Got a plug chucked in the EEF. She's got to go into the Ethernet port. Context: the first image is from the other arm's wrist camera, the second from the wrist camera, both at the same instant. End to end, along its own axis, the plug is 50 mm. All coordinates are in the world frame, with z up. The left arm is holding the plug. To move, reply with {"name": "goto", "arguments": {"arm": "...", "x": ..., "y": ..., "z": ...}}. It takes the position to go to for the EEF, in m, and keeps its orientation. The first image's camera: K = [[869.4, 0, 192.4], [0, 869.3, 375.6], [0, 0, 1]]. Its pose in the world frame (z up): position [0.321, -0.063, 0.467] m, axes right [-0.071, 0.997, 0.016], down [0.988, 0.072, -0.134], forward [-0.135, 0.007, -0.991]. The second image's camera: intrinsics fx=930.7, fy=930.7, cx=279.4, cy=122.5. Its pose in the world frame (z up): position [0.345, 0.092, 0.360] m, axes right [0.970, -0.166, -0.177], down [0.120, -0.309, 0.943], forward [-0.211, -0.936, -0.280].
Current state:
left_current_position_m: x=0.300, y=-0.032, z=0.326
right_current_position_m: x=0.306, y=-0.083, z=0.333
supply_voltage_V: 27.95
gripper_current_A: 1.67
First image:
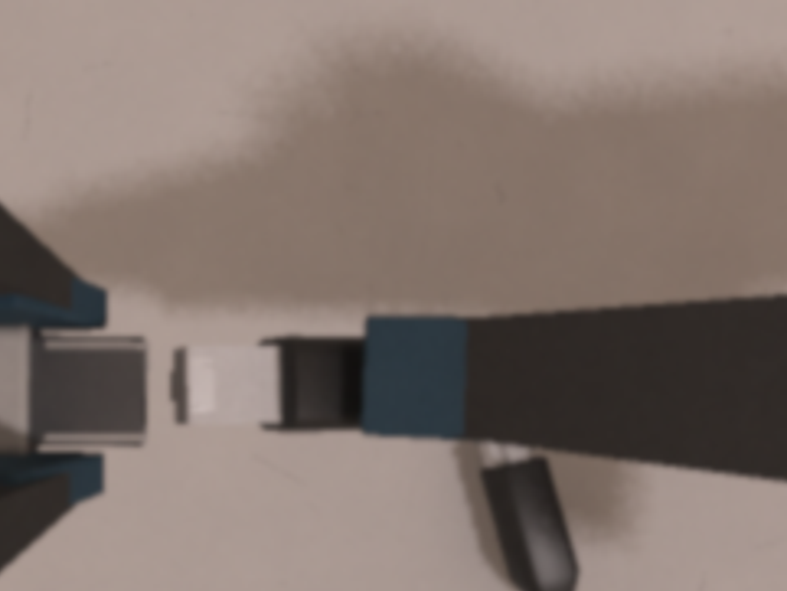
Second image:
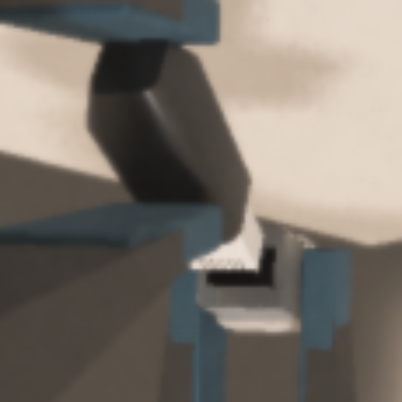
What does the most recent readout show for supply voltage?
27.95 V
